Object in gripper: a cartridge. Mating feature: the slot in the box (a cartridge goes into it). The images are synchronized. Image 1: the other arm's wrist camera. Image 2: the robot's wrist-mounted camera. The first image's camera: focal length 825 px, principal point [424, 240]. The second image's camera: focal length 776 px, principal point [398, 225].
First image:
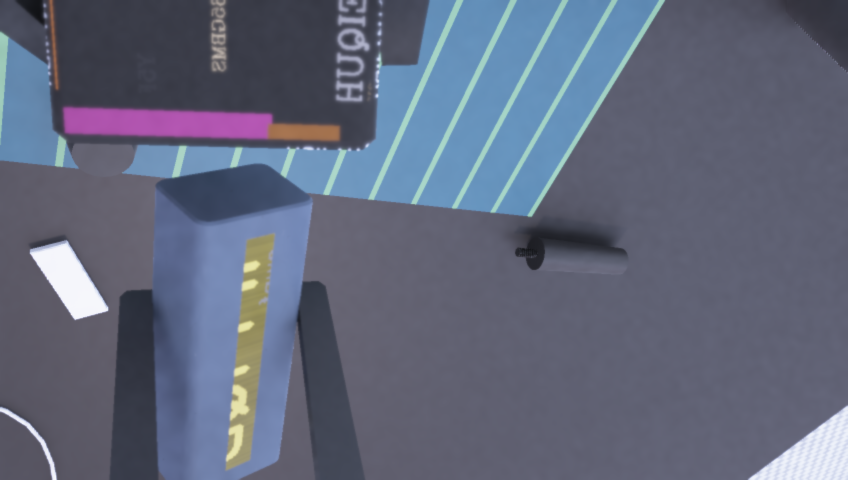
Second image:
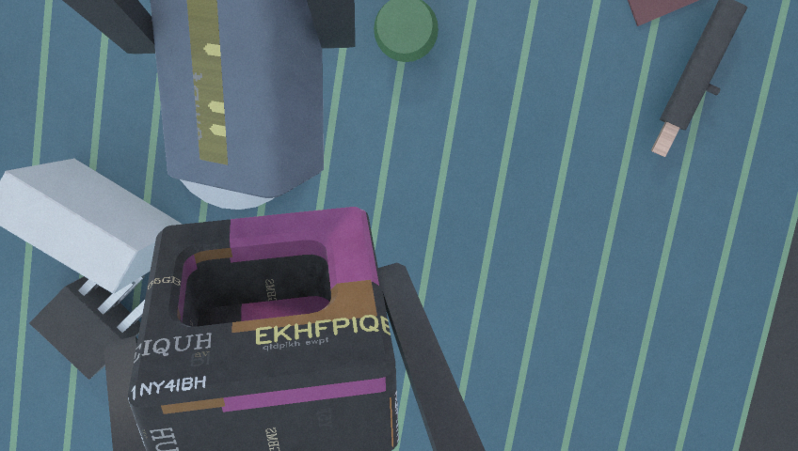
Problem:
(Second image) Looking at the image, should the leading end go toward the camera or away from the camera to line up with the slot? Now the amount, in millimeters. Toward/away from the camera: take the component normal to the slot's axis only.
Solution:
Toward, 11 mm

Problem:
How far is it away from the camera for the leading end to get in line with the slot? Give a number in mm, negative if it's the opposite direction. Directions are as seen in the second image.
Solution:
-11

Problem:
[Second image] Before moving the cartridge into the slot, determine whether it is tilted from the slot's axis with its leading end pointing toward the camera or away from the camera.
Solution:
Toward

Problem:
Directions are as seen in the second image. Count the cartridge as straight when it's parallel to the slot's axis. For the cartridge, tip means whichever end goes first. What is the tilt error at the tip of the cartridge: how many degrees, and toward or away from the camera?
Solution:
12° toward the camera

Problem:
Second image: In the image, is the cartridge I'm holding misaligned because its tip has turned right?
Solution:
No

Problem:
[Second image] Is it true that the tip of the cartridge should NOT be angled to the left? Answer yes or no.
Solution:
yes

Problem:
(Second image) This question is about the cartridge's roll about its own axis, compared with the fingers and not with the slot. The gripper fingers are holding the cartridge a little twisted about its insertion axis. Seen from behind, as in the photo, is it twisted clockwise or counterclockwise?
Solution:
Clockwise

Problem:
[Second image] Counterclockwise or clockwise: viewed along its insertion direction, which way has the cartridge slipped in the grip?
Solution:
It has slipped clockwise in the grip.

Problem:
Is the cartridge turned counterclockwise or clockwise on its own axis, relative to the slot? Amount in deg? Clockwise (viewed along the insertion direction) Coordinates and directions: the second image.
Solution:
Clockwise, 34°

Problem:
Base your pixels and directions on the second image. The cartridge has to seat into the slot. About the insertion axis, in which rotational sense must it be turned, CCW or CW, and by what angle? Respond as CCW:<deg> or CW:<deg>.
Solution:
CCW:34
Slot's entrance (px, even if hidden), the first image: [237, 117]
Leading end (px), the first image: [235, 190]
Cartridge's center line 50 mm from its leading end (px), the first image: [218, 396]
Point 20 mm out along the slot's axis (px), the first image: [237, 230]
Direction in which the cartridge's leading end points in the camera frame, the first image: [0.18, -0.86, -0.47]
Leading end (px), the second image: [247, 173]
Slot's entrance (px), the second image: [254, 275]
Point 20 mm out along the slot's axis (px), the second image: [238, 187]
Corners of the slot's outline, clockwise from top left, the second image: [183, 247], [324, 232], [332, 305], [173, 324]
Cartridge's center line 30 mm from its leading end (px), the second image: [237, 9]
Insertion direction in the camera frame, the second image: [0.03, 0.80, 0.60]
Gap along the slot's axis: 16 mm
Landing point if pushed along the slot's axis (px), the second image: [258, 238]
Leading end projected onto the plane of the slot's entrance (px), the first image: [235, 106]
